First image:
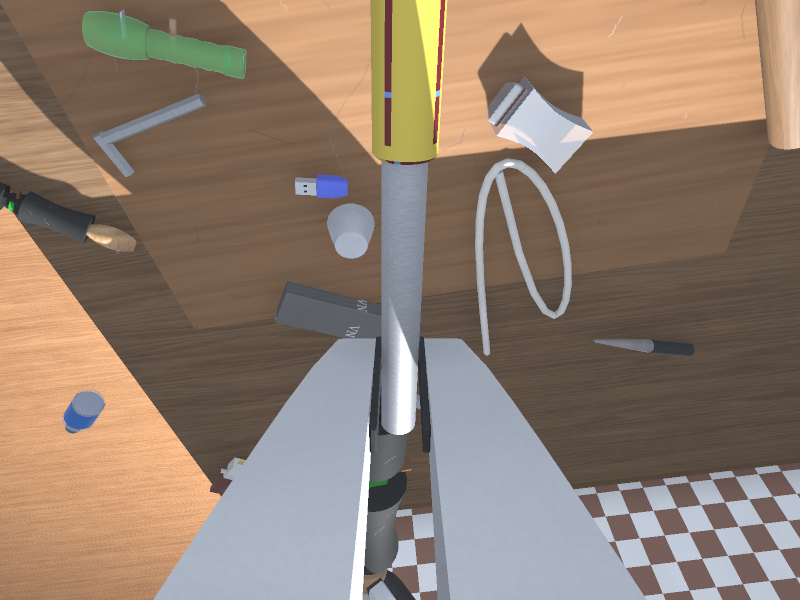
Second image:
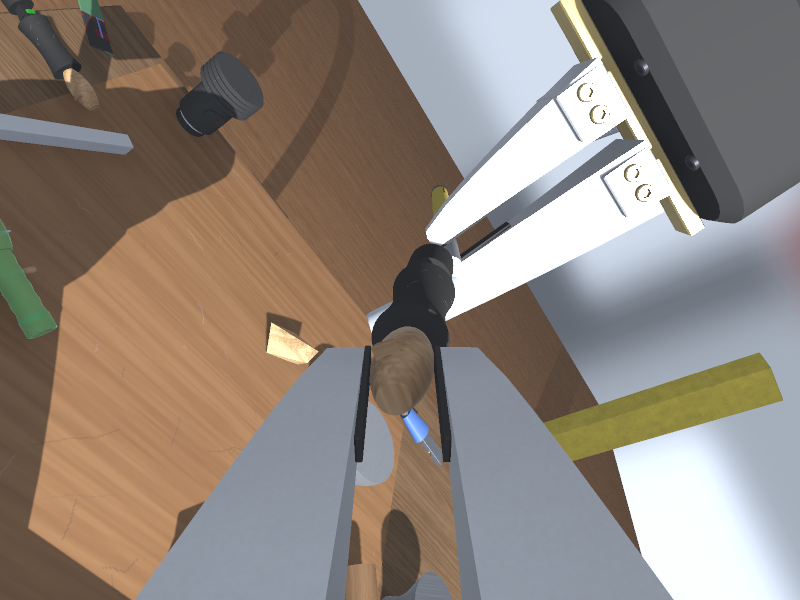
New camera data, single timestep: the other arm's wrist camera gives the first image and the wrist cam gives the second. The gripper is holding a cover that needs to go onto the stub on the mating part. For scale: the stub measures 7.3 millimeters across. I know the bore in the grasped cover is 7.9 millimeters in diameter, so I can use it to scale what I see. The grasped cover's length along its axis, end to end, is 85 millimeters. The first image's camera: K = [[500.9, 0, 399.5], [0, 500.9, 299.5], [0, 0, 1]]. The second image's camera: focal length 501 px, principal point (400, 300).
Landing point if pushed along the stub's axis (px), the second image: (431, 264)
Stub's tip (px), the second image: (451, 267)
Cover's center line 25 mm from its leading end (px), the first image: (373, 474)
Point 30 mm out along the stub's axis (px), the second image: (456, 297)
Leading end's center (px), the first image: (377, 408)
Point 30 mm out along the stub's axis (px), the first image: (396, 508)
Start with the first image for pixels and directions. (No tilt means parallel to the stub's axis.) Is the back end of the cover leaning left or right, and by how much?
Left, 3°
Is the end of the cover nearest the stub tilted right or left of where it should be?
right
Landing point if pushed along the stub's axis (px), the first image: (377, 405)
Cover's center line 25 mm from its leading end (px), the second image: (424, 289)
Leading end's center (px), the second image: (431, 265)
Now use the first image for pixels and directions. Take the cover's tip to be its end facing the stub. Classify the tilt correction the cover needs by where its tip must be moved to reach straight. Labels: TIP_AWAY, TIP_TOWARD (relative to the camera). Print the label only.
TIP_AWAY
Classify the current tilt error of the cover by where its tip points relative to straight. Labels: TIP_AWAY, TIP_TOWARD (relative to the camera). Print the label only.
TIP_TOWARD
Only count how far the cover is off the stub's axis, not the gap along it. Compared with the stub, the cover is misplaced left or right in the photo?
Left
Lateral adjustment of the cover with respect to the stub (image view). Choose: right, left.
Right
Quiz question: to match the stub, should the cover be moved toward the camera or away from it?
Toward it
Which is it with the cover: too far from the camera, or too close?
Too far from the camera, 5.0 mm.
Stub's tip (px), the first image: (398, 422)
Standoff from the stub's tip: 0.8 mm
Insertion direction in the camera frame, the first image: [0.02, -0.85, -0.53]
